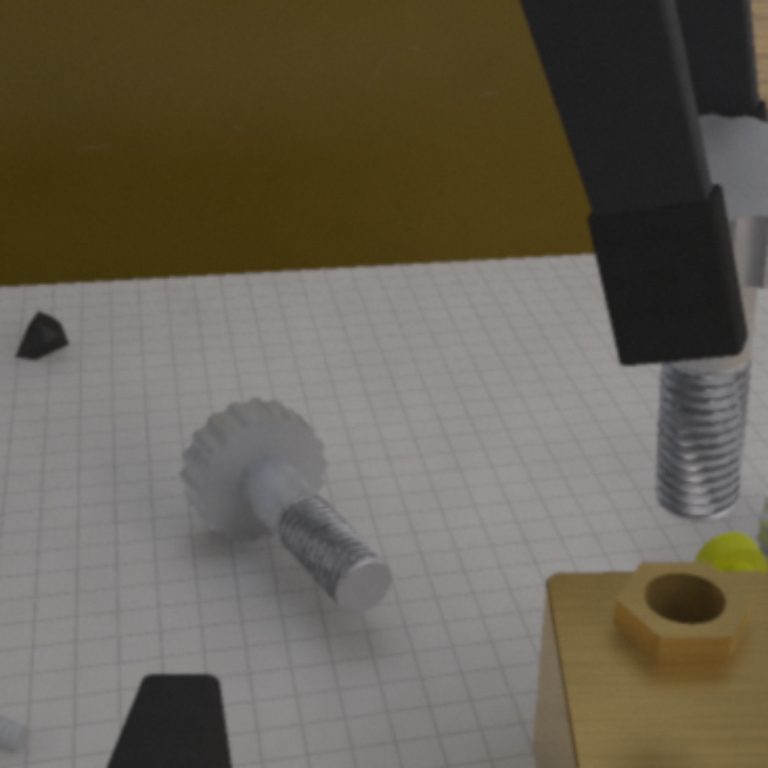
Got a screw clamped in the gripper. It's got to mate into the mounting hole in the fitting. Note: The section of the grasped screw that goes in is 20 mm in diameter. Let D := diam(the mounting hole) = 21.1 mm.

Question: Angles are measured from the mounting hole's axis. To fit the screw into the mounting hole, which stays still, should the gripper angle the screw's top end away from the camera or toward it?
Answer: Angle the top end 6 degrees away from the camera.

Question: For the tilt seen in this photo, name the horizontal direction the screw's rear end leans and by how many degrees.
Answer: Left, 4°

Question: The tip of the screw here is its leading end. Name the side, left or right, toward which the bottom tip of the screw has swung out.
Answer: right

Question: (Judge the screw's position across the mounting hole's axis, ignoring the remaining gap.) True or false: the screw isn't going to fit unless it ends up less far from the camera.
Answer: False

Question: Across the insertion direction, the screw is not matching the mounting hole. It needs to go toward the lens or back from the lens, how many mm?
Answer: Back from the lens, 9 mm.
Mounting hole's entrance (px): [684, 598]
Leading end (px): [696, 497]
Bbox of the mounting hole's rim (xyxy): [643, 573, 726, 624]
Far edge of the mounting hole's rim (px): [688, 573]
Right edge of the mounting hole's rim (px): [726, 604]
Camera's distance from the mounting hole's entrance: 34.3 cm
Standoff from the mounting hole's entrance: 37 mm
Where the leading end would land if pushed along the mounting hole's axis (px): [678, 619]
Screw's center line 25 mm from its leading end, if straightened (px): [710, 404]
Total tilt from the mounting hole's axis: 7°
